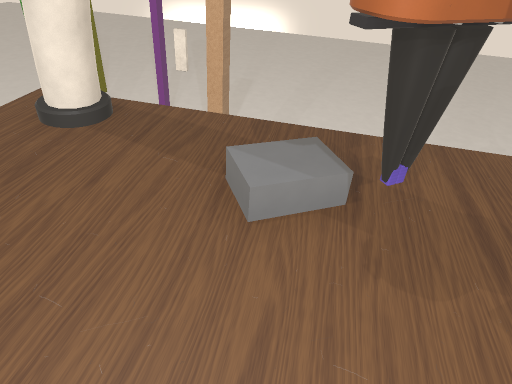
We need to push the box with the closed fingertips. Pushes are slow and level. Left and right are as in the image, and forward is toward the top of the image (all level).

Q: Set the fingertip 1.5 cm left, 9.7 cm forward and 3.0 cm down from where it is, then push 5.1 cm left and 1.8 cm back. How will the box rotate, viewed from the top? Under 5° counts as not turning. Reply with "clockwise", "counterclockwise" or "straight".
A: counterclockwise
